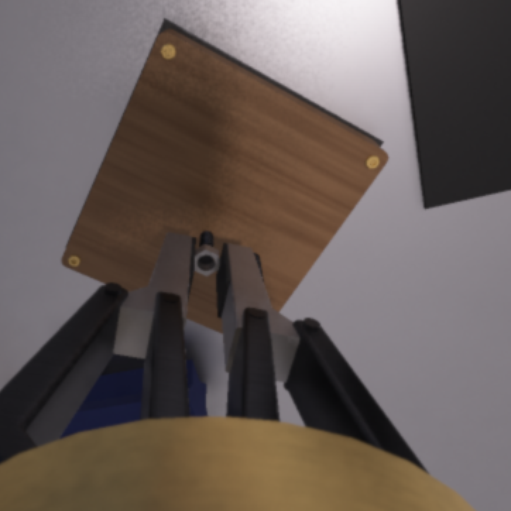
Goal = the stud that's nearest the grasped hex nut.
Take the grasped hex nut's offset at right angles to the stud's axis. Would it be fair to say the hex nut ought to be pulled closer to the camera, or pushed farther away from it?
pushed
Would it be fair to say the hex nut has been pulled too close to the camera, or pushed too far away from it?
pulled
